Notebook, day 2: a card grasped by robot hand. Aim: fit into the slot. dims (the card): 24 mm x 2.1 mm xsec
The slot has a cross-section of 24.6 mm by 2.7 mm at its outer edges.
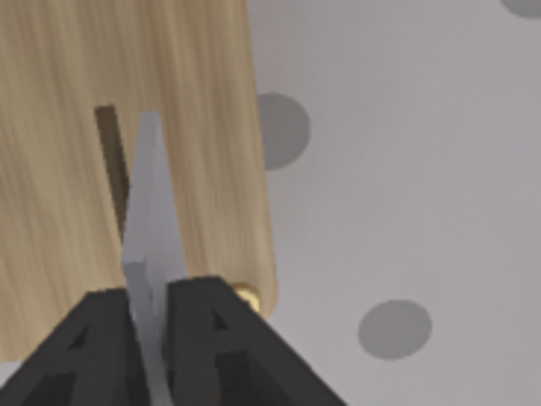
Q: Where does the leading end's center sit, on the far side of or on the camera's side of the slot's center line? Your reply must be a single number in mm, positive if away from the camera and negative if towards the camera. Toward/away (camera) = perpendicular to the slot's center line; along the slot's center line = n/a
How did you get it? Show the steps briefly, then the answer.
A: Leading end at x=165, y=202, slot at x=121, y=193
Gap along the axis ≈ 8.6 mm
Pushed straight in, it lands at x=165, y=171
Its miss has a component of 23.1 px towards the camera
Scale that way ≈ 6.92 px/mm
Offset = 23.1 / 6.92 = 3.3 mm
Final answer: -3.3

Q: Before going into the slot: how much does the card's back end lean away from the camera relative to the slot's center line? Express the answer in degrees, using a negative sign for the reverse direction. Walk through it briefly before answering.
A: If it were straight, the card would be seen about 27° from end-on
It's seen about 29° from end-on
Its back end leans 29 - 27 = 2° away from the camera, so its leading end points towards the camera
Final answer: 2

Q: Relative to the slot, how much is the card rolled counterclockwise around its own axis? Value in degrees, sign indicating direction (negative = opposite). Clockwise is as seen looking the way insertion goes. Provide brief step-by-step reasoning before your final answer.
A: Across its leading end, its midline runs from x=157, y=203 to x=174, y=201
Matched to the slot, that would run from x=157, y=203 to x=174, y=201
So it's rolled about 0°
Final answer: 0

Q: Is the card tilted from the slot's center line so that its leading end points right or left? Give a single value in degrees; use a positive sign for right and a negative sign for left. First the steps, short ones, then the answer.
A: Leading end at x=165, y=202
30 mm back along its center line: x=156, y=357
If it were straight, that would be at x=167, y=350
The difference has a component of 11.2 px left
At about 10.88 px/mm, that's 11.2 / 10.88 = 1.0 mm
Its back end leans asin(1.0 / 30) = 2° that way, so its leading end points right
Final answer: 2

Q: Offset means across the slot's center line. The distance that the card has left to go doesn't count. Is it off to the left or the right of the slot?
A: right

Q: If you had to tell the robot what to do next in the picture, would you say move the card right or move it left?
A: I'd say move it left.

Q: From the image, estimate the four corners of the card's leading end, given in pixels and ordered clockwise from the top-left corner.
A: x=140, y=112, x=158, y=109, x=188, y=283, x=171, y=284

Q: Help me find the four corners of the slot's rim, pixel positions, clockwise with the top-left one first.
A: x=93, y=107, x=114, y=104, x=146, y=271, x=127, y=273

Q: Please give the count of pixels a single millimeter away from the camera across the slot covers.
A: 6.8

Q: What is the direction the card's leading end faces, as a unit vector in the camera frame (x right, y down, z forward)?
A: [0.04, -0.50, 0.86]

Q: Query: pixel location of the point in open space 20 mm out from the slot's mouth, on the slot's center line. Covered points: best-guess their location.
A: x=114, y=273

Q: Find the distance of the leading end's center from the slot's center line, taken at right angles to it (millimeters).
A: 6.5
